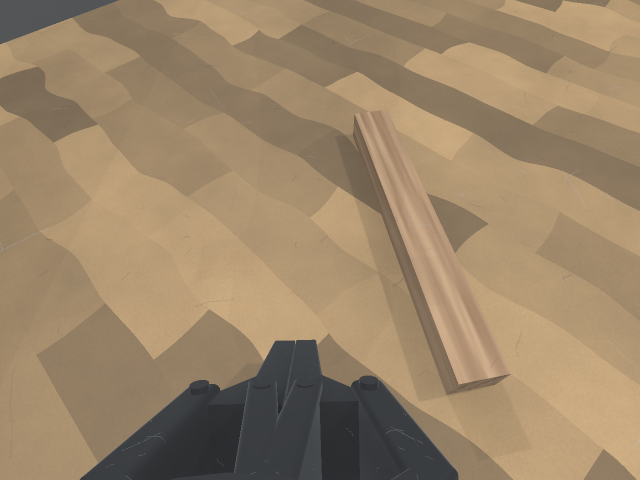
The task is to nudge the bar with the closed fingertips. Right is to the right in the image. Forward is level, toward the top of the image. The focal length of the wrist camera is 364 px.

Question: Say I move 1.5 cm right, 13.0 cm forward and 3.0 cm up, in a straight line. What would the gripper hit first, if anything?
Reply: Nothing

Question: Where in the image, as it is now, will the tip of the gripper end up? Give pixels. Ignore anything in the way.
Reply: (334, 75)

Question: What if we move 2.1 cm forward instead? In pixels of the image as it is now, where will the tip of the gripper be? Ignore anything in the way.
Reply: (298, 313)

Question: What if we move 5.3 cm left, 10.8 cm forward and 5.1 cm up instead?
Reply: (163, 57)

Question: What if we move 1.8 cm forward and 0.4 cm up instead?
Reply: (297, 317)

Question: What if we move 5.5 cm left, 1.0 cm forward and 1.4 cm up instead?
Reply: (125, 329)
